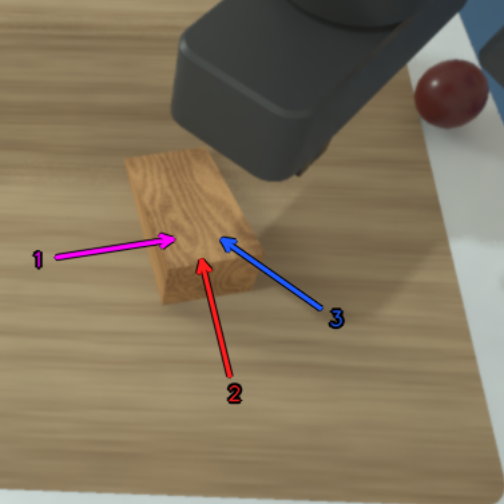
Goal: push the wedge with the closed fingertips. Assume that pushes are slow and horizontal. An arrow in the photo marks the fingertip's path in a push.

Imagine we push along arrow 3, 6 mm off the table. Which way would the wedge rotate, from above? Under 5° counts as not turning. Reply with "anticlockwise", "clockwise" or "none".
none
